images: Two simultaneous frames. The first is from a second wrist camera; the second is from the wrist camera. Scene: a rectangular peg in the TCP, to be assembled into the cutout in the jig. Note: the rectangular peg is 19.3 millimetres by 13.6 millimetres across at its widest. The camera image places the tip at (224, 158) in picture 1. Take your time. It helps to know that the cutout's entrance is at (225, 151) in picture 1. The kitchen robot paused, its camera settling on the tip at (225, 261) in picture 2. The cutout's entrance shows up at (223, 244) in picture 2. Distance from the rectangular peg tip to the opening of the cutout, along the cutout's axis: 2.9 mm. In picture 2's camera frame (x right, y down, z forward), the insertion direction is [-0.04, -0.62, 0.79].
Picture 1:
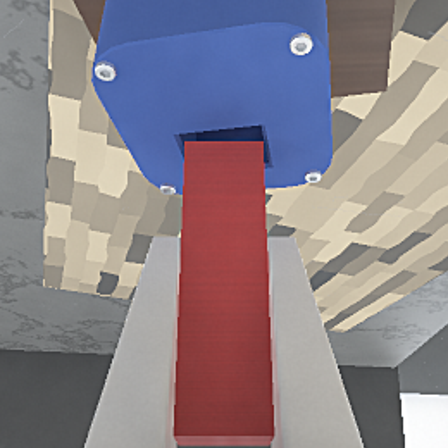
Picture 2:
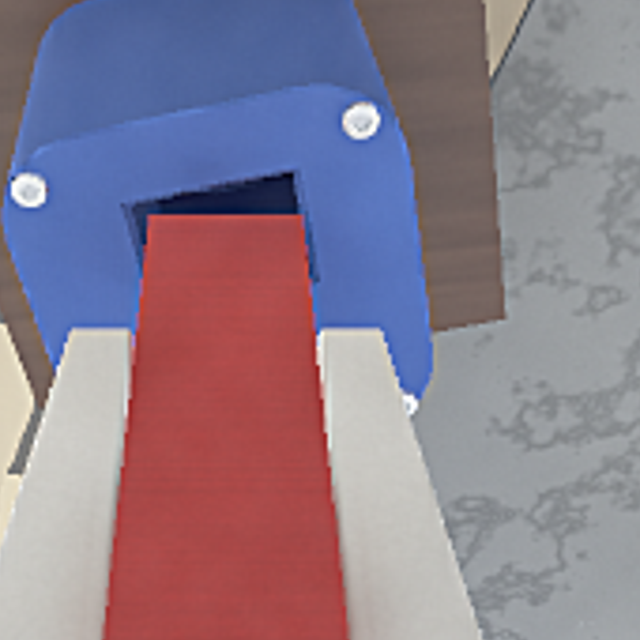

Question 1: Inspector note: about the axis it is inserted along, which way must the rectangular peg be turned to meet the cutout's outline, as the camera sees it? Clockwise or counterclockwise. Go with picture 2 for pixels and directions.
counterclockwise
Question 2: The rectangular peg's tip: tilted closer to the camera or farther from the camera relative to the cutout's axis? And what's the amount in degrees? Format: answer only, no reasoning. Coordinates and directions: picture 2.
0°
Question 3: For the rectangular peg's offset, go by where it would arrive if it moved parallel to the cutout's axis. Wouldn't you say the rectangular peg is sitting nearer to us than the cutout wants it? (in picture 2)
No
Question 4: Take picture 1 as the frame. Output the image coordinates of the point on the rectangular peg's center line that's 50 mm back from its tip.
(224, 345)
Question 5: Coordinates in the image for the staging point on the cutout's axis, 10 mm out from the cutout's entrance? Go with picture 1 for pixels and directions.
(223, 183)
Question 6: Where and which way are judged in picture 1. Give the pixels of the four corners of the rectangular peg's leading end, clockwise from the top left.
(184, 141), (263, 141), (259, 174), (188, 174)
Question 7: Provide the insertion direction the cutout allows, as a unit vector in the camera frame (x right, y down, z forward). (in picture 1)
[0.04, -0.90, 0.42]
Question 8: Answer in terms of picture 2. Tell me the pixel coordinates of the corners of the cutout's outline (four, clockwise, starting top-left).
(130, 208), (293, 175), (312, 277), (159, 308)
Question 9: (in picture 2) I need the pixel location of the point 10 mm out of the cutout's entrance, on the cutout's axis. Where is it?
(226, 284)
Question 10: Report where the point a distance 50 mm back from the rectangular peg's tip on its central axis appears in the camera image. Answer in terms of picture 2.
(225, 530)
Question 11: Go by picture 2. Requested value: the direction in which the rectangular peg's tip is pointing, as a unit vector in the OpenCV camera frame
[0.00, -0.61, 0.79]
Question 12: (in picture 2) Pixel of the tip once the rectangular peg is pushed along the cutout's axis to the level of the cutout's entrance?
(224, 250)
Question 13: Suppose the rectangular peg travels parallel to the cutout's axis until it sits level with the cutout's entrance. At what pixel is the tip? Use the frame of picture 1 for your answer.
(224, 149)
